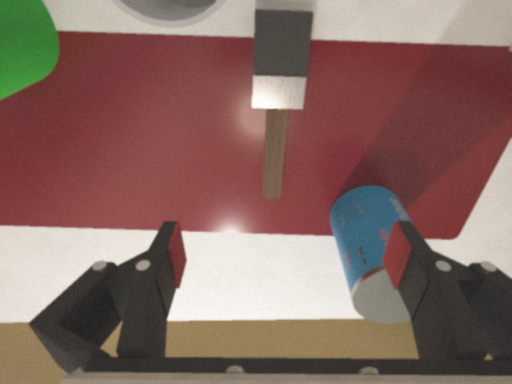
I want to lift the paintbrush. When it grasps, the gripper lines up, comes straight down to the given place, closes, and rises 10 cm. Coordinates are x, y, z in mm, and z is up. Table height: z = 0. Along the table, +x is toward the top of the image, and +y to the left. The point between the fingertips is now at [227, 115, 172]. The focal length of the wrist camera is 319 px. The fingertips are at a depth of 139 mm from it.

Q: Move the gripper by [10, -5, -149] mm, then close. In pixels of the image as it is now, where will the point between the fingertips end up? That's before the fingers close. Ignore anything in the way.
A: [280, 102]

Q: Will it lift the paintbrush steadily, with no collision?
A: No.
